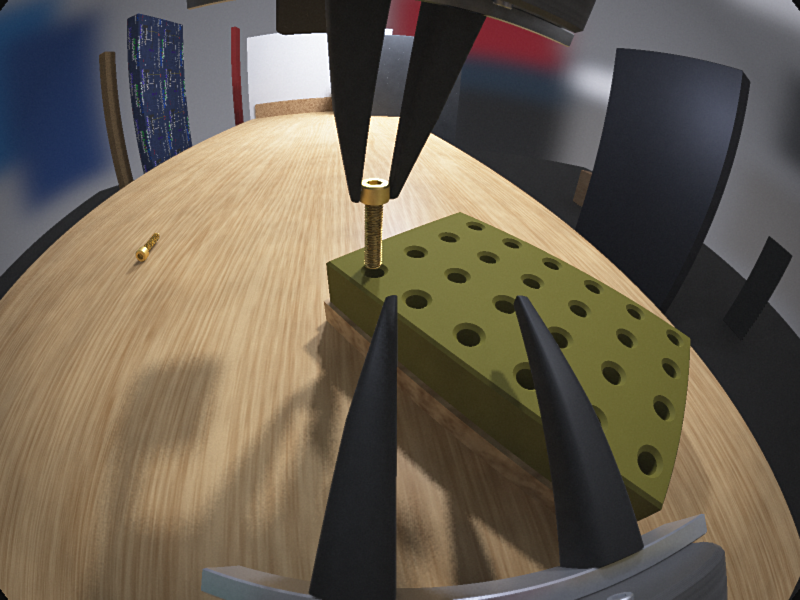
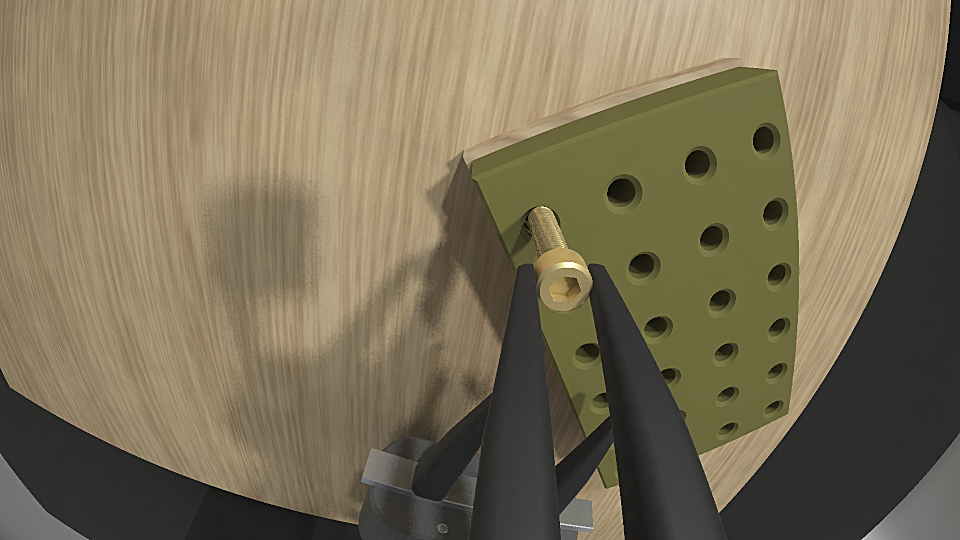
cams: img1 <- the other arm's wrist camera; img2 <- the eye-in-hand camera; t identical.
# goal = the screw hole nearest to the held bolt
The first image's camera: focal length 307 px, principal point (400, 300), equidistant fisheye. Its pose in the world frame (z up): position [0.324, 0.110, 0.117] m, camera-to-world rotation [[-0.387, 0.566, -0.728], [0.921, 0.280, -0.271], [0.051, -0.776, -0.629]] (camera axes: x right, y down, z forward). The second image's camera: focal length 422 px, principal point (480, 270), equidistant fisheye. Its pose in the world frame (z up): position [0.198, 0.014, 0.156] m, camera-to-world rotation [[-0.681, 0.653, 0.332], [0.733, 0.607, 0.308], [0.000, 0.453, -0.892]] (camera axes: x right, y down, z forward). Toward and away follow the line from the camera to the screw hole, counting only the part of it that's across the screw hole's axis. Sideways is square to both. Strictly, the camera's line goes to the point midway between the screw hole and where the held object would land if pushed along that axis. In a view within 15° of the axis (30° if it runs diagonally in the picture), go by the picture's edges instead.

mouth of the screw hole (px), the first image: (374, 270)
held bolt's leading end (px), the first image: (372, 264)
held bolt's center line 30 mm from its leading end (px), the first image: (373, 204)
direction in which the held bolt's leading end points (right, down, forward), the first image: [-0.06, 0.75, 0.65]
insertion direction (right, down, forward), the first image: [-0.05, 0.78, 0.63]
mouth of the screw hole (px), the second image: (539, 226)
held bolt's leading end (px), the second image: (541, 218)
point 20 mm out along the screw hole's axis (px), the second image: (549, 254)
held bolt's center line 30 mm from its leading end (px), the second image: (557, 267)
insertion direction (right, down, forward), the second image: [0.00, -0.45, 0.89]
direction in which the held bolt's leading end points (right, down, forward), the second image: [0.00, -0.48, 0.87]
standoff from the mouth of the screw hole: 1.2 mm
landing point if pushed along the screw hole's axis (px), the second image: (540, 217)
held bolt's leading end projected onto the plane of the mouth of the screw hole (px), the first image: (372, 266)

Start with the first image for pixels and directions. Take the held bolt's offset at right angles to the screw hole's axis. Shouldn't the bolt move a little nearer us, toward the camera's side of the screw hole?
Yes

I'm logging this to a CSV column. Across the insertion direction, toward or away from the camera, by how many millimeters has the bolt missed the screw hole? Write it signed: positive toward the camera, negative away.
-2.8

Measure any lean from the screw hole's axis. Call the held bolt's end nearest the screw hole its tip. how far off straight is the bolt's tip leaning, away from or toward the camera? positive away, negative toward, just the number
+2°

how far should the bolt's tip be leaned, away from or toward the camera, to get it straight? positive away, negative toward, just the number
-2°

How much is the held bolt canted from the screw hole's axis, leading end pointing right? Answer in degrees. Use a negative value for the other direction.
-1

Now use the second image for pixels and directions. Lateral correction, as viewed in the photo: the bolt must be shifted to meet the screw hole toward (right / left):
Left

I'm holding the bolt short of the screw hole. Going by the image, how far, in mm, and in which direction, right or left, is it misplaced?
1.1 mm, right

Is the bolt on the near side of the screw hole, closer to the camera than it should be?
Yes

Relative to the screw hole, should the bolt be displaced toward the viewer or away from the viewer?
Away from the viewer
